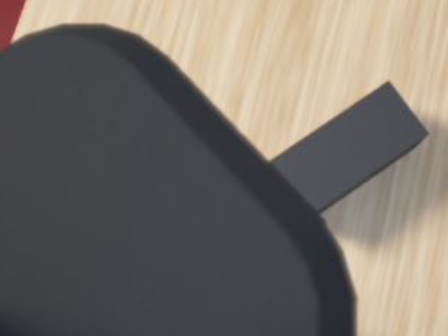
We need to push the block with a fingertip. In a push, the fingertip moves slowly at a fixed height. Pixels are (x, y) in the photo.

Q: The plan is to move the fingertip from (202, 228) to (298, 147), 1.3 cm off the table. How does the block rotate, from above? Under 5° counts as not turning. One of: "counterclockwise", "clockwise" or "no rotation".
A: clockwise
